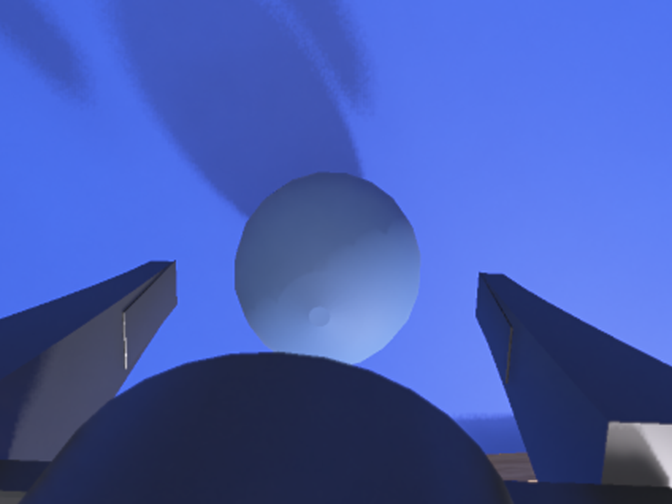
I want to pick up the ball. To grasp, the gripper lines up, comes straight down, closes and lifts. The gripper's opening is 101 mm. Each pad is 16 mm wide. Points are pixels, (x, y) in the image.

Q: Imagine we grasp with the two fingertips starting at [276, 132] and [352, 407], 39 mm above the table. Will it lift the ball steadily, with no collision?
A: Yes
